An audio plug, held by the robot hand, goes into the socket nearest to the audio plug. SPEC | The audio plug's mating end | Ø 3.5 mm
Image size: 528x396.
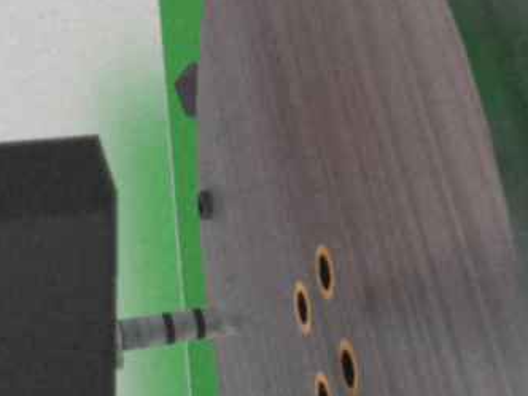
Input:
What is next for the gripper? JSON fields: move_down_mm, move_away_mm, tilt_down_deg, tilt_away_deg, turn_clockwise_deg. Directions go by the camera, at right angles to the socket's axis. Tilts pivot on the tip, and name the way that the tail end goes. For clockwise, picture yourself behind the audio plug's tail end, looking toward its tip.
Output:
{"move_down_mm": -0.5, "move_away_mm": 2.0, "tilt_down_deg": -3, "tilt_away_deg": 0, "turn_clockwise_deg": 0}
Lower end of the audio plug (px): [238, 317]
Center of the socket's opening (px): [302, 307]
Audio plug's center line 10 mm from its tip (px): [151, 330]
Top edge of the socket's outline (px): [300, 290]
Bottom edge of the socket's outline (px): [305, 324]
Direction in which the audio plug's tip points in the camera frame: [0.99, -0.13, 0.10]
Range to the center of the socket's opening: 15.1 cm
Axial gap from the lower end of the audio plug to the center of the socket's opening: 8 mm
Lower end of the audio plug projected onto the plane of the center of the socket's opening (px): [308, 311]
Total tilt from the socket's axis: 3 degrees
